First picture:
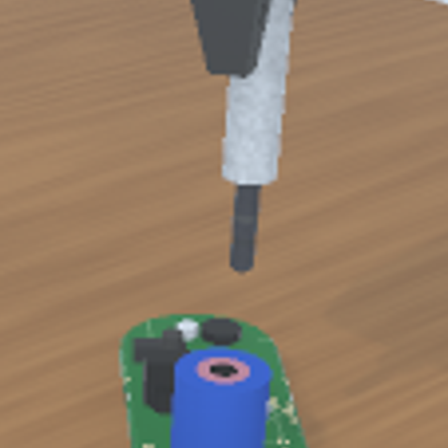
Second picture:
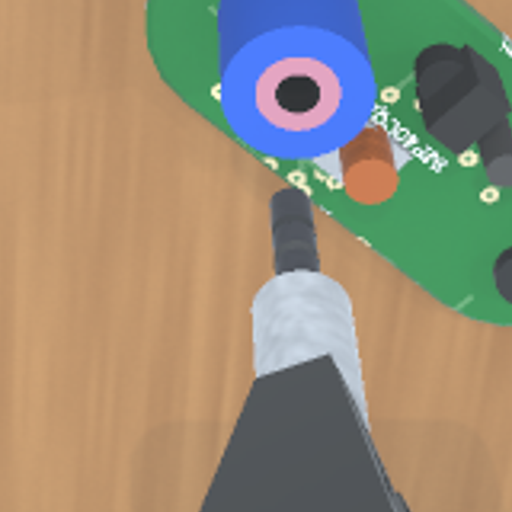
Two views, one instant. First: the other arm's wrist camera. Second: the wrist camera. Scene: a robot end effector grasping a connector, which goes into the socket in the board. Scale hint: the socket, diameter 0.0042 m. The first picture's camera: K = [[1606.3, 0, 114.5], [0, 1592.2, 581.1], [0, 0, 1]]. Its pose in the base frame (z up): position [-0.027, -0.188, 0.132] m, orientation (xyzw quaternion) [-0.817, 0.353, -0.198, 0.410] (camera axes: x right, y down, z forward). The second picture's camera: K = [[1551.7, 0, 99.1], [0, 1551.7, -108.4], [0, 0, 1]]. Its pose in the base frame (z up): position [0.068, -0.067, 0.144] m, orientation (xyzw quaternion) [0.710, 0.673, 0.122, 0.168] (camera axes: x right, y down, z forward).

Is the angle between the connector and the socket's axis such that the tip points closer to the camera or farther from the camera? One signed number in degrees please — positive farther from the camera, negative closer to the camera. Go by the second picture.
0
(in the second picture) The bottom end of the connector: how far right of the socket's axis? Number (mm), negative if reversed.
-2
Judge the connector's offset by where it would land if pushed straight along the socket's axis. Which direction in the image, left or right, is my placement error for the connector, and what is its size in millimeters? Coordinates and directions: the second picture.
Left, 2 mm
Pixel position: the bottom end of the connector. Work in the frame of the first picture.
[241, 268]
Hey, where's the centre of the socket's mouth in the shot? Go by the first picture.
[223, 370]
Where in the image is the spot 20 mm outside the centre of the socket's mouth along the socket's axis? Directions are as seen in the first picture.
[233, 246]
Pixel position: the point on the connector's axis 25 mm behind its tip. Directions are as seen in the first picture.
[256, 96]
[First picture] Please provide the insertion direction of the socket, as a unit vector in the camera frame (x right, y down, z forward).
[-0.03, 0.81, 0.58]
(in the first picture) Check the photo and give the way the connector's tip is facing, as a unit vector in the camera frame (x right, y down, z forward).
[-0.03, 0.81, 0.58]
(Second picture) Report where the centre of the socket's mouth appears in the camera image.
[297, 93]
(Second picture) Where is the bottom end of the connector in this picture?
[290, 201]
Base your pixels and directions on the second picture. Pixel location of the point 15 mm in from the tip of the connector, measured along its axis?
[302, 319]
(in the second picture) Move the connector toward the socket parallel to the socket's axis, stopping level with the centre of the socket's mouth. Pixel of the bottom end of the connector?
[279, 94]
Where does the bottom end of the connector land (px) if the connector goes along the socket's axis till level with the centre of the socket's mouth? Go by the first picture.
[232, 374]
